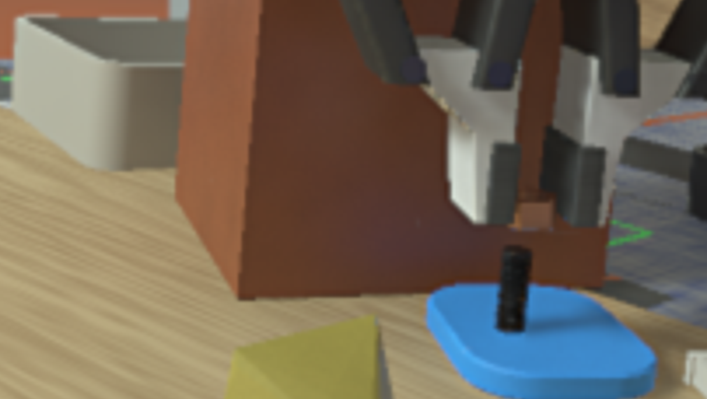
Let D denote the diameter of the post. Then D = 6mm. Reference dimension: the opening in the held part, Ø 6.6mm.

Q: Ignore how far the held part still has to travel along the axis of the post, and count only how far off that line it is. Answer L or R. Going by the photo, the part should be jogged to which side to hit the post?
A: L
